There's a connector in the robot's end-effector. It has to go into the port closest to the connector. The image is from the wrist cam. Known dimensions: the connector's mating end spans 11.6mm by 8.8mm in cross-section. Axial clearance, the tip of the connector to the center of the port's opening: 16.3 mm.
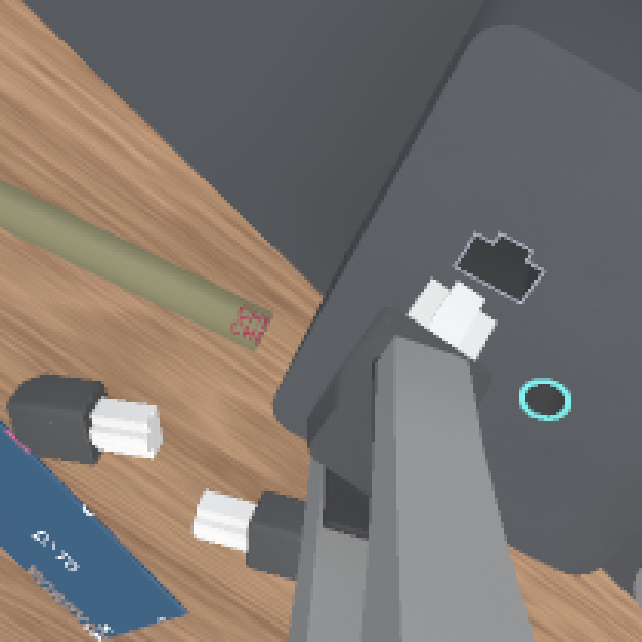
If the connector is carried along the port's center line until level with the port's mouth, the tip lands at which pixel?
(474, 255)

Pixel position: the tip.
(454, 313)

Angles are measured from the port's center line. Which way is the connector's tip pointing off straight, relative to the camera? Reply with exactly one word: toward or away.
away

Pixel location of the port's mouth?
(498, 268)

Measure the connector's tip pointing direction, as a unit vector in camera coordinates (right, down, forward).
[0.36, -0.57, 0.74]

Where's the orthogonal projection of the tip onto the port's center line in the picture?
(480, 327)

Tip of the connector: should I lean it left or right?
Left.

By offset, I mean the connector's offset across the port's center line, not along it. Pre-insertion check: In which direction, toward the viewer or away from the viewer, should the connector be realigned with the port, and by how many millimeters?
Away from the viewer, 1.0 mm

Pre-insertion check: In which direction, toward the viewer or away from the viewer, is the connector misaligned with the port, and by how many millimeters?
Toward the viewer, 1.0 mm

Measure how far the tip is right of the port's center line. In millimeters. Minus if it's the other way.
-4.4

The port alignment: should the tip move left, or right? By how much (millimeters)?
right, 4.4 mm
